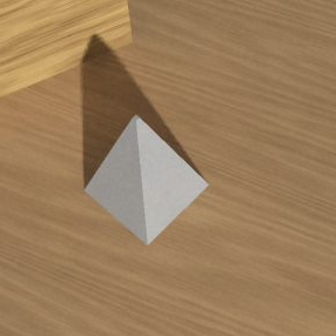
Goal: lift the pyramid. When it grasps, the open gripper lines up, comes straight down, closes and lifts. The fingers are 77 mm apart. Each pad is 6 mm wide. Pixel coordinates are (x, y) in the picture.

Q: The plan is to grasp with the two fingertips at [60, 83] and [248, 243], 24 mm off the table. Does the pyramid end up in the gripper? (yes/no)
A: yes
